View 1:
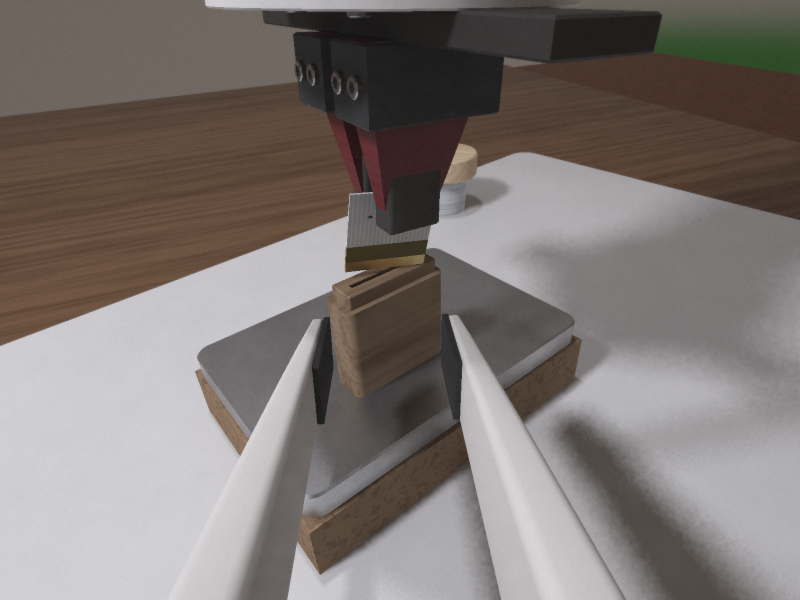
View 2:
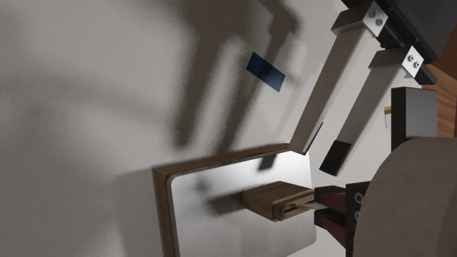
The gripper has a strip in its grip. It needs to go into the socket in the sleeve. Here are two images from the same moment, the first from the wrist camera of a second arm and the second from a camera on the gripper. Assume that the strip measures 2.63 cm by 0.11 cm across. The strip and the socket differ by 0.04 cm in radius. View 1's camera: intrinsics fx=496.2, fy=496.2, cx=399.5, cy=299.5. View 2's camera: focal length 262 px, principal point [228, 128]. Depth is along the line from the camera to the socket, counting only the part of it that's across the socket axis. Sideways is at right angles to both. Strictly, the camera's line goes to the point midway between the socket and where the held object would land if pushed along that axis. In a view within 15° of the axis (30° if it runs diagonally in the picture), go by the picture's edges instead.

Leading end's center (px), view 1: [384, 266]

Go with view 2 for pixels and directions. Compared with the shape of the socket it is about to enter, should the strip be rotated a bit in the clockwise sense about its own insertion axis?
No
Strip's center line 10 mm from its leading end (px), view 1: [388, 242]
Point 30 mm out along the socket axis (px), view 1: [378, 182]
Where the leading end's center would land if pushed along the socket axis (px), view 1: [384, 270]
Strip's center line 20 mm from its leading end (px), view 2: [324, 206]
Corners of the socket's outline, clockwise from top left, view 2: [284, 210], [313, 200], [314, 202], [284, 213]
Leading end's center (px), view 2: [301, 207]

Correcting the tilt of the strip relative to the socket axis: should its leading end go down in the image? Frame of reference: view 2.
No

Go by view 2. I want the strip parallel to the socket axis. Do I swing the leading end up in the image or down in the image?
Up
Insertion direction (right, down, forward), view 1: [0.05, 0.83, 0.56]
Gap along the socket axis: 0.0016 m
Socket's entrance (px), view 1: [385, 270]
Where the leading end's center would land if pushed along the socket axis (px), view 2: [299, 206]
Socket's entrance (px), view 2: [299, 206]
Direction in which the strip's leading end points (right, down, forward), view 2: [-0.44, 0.28, 0.86]
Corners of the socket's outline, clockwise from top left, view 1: [349, 285], [414, 255], [418, 257], [352, 287]

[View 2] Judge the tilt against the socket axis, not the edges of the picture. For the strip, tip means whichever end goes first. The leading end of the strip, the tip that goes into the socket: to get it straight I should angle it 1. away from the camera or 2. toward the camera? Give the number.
2

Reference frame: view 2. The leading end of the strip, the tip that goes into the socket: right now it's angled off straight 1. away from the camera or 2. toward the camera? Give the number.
1

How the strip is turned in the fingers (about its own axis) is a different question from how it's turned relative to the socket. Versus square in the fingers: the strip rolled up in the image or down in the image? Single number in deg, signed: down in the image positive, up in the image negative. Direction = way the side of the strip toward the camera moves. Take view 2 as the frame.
-14
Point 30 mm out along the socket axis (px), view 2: [337, 219]
